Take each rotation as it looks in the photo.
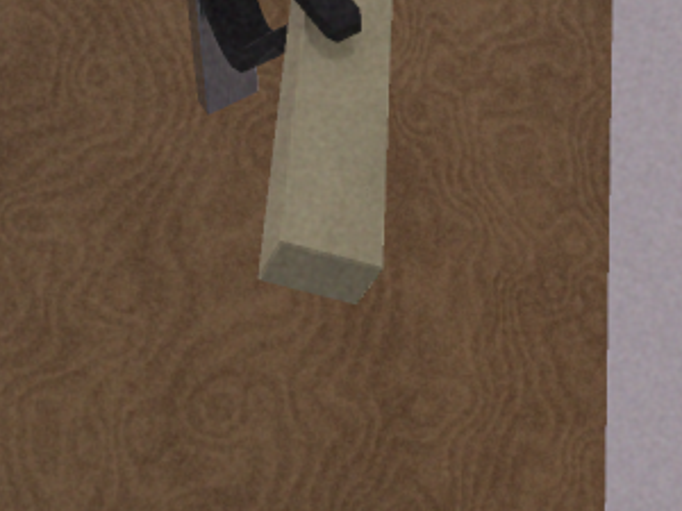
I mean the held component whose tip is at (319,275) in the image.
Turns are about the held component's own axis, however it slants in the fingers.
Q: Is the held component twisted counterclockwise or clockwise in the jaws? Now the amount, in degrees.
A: clockwise, 20 degrees
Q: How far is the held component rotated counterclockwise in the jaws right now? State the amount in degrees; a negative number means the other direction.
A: -20
